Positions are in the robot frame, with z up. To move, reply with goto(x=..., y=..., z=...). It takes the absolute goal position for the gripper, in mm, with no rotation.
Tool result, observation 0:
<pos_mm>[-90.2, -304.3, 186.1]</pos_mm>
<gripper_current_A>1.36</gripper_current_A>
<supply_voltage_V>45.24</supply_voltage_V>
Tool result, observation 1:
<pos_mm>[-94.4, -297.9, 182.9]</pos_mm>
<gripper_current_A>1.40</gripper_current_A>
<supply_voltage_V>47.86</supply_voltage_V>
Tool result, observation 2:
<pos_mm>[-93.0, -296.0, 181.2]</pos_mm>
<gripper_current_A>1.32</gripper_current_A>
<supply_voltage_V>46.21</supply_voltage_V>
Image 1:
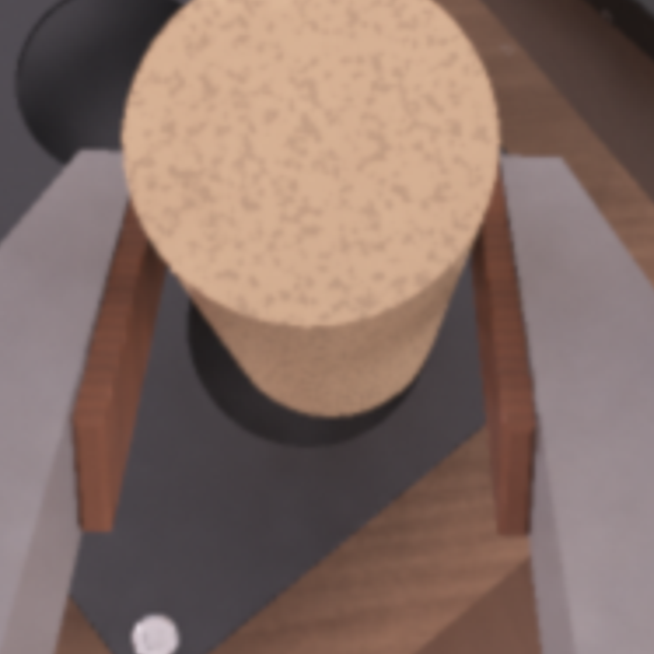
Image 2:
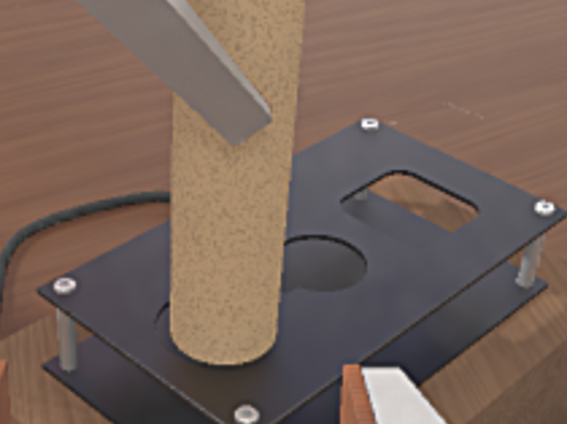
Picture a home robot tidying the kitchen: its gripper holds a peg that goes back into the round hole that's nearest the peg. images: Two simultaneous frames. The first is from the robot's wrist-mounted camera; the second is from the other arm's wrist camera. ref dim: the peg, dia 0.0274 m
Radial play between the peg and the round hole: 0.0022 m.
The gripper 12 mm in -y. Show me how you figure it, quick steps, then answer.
Now at [-93.0, -296.0, 181.2]
Move by [0.0, -12.0, 0.0]
x: -93.0 + 0.0 = -93.0
y: -296.0 - 12.0 = -308.0
z: 181.2 + 0.0 = 181.2
Answer: goto(x=-93.0, y=-308.0, z=181.2)
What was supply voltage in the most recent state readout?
46.21 V
